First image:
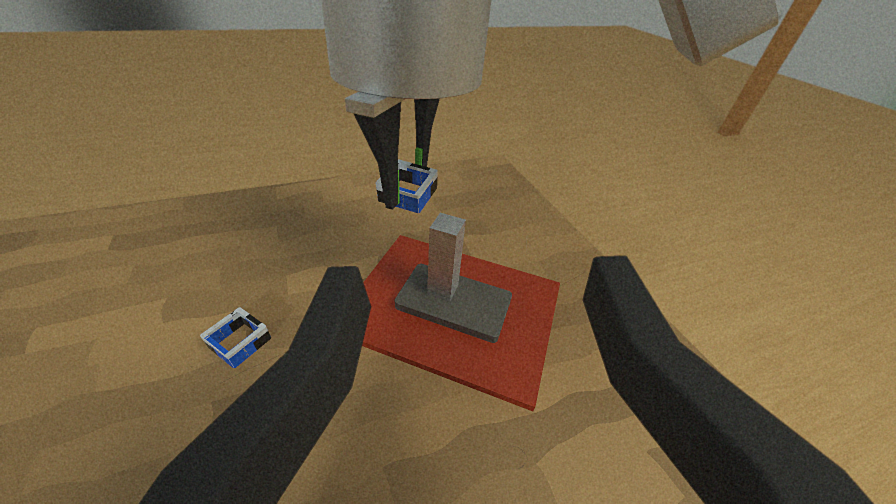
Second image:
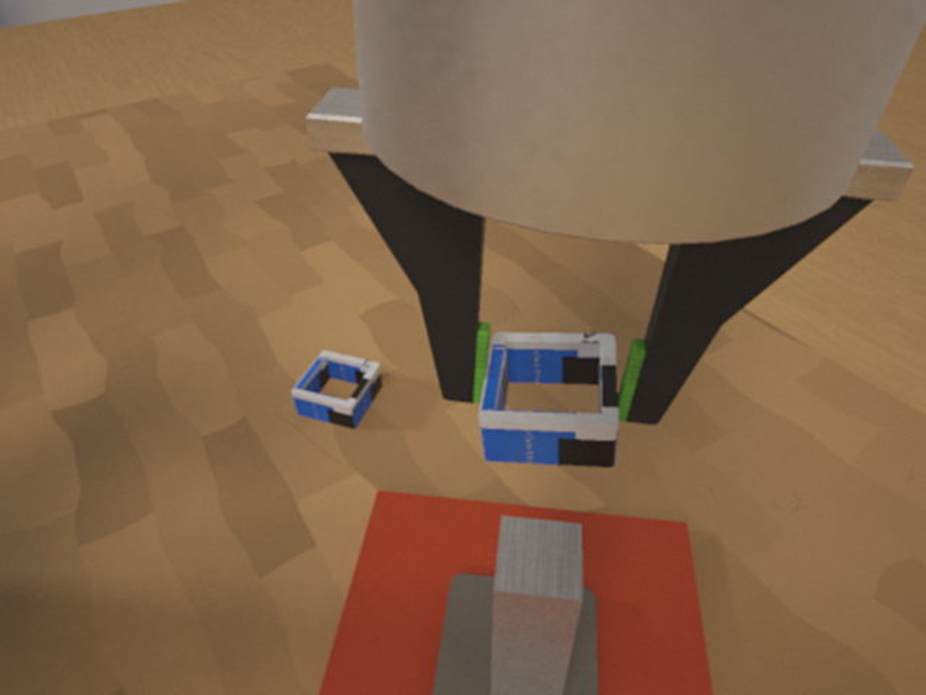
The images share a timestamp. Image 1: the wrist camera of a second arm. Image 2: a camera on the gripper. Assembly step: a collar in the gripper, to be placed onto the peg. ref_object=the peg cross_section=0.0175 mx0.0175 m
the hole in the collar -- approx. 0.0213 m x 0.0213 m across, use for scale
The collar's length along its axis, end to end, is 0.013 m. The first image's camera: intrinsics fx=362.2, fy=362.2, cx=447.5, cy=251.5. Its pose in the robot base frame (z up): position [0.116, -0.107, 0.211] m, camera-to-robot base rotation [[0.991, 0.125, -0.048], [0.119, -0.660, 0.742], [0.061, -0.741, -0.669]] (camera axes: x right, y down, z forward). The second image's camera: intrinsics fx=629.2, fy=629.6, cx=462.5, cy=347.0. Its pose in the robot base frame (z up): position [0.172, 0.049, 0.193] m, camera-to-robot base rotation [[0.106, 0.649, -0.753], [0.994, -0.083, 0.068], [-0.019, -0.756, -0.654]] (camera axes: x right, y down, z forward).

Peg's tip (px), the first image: [448, 223]
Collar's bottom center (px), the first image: [408, 194]
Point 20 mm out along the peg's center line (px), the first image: [450, 196]
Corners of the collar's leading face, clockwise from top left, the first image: [398, 176], [437, 187], [419, 214], [377, 201]
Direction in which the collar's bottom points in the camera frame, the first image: [-0.04, 0.68, 0.73]
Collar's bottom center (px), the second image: [551, 416]
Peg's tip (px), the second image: [539, 555]
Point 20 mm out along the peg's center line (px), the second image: [545, 497]
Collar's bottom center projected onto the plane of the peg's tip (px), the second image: [547, 454]
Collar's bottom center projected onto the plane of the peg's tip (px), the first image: [408, 212]
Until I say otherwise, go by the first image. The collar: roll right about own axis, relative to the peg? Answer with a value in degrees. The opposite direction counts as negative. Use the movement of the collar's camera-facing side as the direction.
-1
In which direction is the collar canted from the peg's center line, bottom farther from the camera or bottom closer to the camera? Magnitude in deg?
Farther, 5 degrees
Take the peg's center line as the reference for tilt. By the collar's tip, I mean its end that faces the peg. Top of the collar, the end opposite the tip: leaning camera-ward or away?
Camera-ward
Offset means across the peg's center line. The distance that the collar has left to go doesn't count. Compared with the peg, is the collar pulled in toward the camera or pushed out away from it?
Pushed out
